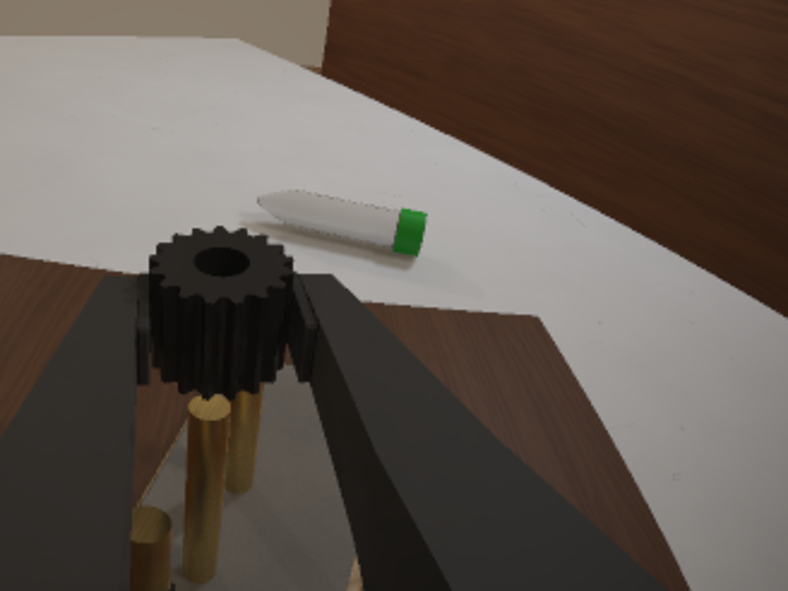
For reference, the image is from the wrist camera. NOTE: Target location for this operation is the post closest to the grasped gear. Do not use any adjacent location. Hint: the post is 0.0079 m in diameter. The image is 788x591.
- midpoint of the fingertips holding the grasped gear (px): (217, 299)
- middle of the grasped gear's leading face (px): (217, 355)
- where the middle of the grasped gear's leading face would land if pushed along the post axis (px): (214, 405)
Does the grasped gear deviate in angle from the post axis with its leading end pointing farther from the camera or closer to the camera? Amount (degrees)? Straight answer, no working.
5.3° farther
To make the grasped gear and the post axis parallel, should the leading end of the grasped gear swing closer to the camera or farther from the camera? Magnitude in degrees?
5.3° closer
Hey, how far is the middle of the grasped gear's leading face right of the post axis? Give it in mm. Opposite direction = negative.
+0.9
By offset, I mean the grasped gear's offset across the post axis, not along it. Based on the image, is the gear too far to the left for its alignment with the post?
No
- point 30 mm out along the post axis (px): (216, 264)
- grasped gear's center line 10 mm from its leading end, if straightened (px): (220, 307)
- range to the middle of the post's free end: 13.0 cm
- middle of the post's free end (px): (209, 407)
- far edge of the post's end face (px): (210, 394)
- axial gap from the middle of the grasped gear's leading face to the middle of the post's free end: 11.4 mm
